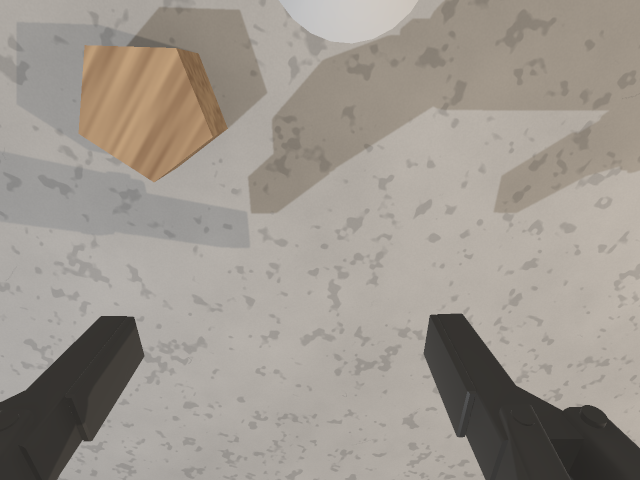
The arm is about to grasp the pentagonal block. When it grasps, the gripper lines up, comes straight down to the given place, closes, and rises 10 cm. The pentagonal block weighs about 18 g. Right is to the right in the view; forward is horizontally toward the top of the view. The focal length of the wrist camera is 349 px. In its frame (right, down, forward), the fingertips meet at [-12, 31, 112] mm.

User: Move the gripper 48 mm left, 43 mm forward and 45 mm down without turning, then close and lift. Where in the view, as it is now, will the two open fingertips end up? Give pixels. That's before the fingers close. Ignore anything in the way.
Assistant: [42, 169] and [282, 169]

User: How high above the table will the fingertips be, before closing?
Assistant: 10 mm

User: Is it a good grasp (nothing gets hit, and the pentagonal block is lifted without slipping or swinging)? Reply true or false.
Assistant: false
